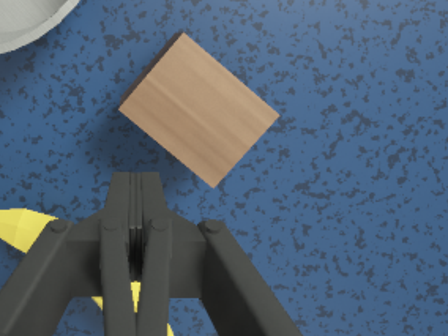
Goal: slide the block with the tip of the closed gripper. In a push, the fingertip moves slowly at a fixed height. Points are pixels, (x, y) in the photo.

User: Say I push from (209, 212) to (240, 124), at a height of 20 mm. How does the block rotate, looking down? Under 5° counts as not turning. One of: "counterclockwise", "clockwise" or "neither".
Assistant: counterclockwise

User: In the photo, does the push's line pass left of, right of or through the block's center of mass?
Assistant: Right of it

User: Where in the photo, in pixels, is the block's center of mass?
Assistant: (192, 104)

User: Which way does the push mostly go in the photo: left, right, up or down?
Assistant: up
